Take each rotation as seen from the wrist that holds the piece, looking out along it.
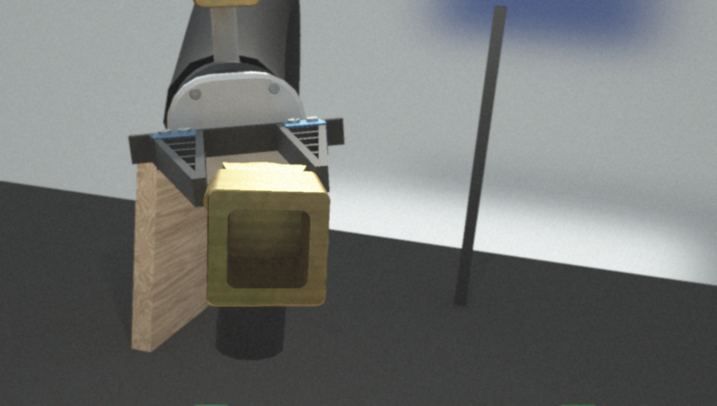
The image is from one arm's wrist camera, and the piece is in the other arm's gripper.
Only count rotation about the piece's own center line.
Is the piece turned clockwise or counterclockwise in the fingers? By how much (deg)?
Counterclockwise, 7.1°
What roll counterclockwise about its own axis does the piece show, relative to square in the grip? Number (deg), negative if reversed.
7.1
